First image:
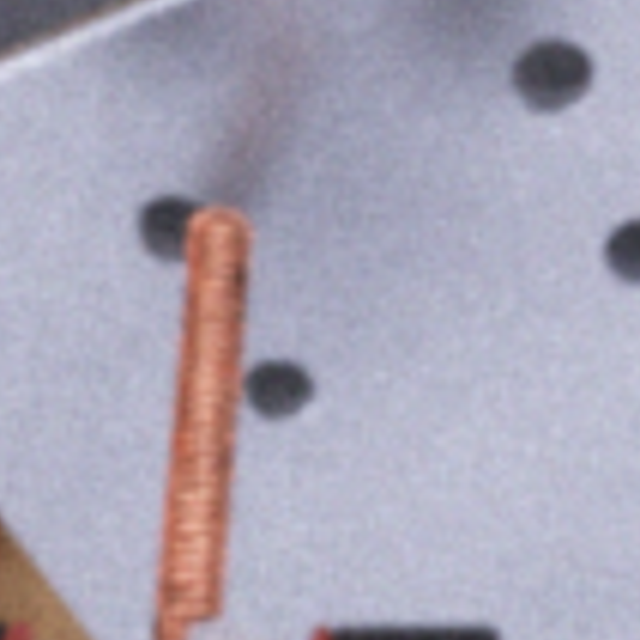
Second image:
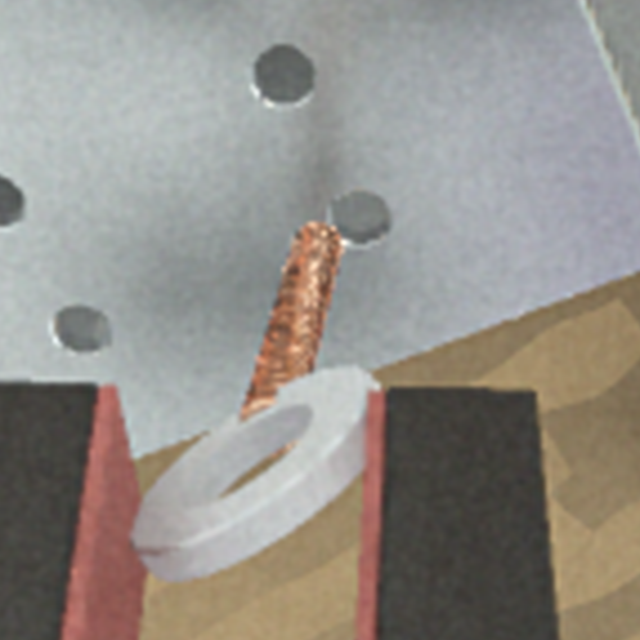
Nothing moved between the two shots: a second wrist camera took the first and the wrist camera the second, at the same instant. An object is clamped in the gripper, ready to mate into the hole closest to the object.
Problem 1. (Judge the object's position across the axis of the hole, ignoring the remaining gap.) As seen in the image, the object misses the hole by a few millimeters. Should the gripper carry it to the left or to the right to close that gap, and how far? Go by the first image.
To the left, 2.7 mm
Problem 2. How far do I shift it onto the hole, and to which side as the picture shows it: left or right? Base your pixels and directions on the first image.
2.7 mm to the left
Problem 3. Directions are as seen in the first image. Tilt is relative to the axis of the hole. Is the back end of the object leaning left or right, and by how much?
Right, 4°
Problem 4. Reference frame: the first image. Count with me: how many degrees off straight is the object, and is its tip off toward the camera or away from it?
10 degrees, toward the camera.
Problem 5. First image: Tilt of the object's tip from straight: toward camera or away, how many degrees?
Toward, 10°
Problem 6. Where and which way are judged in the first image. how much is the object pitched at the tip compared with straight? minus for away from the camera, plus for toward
+10°
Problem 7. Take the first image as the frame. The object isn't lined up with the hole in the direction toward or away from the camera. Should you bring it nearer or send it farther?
Farther
